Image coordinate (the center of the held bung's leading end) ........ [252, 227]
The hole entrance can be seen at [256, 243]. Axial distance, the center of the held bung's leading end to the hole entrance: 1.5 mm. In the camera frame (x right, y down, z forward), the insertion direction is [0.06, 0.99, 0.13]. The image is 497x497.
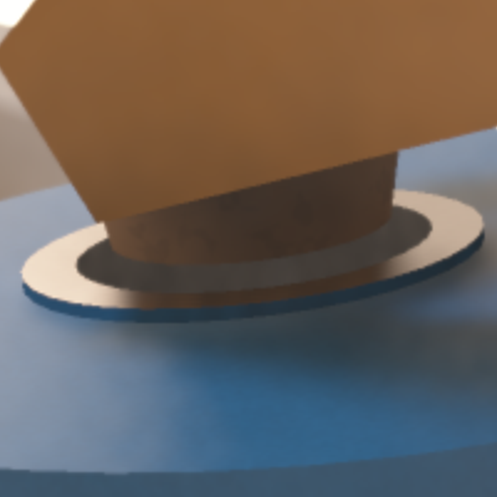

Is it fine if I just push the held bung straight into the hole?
Yes. It's lined up and straight, so guide it straight in.

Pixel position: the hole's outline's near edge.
[260, 288]

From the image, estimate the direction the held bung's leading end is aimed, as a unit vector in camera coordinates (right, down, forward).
[0.06, 0.99, 0.13]

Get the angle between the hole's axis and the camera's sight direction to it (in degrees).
76

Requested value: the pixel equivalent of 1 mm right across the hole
11.2

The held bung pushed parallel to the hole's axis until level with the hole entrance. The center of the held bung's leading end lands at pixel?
[253, 243]
